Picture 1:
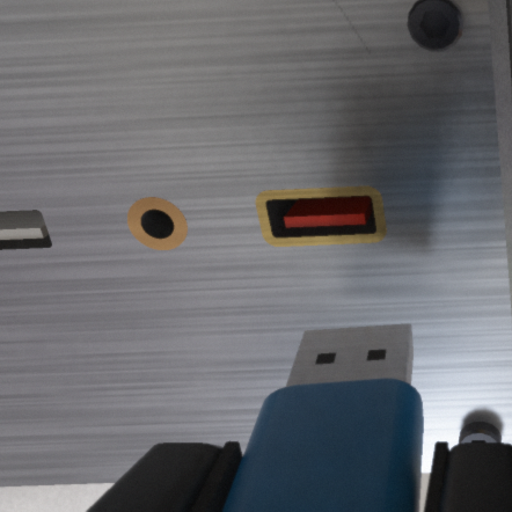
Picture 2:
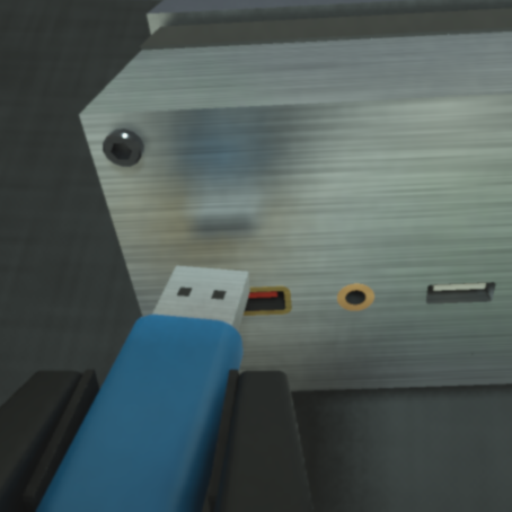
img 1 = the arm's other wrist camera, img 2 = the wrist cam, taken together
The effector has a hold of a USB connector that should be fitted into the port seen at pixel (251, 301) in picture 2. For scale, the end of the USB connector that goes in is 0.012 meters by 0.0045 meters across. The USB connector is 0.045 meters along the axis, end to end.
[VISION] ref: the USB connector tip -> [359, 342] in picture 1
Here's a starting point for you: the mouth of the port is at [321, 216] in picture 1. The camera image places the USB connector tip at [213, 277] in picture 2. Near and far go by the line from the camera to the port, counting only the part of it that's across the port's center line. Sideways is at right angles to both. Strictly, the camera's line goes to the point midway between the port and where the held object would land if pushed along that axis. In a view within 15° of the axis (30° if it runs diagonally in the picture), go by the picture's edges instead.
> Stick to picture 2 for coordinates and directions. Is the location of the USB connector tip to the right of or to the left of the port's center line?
left

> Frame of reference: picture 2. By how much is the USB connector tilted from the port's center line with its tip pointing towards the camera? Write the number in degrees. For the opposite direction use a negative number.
2

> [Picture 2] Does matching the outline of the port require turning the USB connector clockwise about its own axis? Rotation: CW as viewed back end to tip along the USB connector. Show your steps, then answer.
Across its tip, its midline runs from [177, 274] to [249, 280]
Matched to the port, that would run from [178, 276] to [249, 279]
So it's rolled about 3° clockwise
Answer: no

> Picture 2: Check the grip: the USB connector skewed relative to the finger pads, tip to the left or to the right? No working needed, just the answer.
right

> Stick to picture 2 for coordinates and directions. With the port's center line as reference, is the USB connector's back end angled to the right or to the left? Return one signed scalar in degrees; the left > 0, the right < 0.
7

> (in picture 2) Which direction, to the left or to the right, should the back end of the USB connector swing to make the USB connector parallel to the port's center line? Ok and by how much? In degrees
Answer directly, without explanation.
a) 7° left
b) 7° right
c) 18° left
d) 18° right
b

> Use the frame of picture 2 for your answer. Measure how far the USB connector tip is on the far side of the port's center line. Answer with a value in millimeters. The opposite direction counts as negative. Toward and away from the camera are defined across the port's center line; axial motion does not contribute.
-11.4

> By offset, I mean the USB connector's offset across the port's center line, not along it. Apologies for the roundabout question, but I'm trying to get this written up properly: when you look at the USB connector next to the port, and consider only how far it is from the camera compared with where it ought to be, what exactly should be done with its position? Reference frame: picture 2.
Move it farther from the camera
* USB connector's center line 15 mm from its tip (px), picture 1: [340, 437]
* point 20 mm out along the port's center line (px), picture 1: [256, 313]
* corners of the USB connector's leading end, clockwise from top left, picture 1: [303, 329], [411, 322], [414, 354], [308, 362]
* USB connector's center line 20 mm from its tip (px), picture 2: [170, 387]
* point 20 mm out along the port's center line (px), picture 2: [241, 398]
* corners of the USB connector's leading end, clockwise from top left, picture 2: [175, 264], [248, 270], [250, 291], [179, 284]
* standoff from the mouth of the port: 7.0 mm
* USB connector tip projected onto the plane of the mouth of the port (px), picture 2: [219, 250]
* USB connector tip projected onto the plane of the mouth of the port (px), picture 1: [373, 308]
